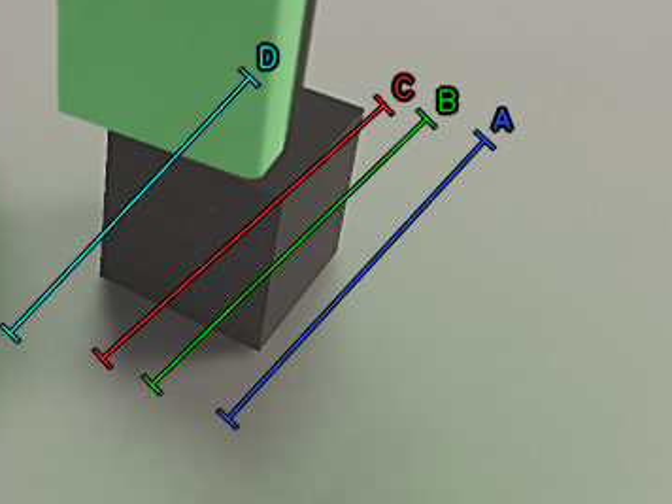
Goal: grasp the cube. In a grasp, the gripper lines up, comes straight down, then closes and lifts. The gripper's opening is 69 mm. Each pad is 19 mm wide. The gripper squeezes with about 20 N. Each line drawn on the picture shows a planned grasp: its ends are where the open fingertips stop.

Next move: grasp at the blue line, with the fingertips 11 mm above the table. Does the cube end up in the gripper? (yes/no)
no
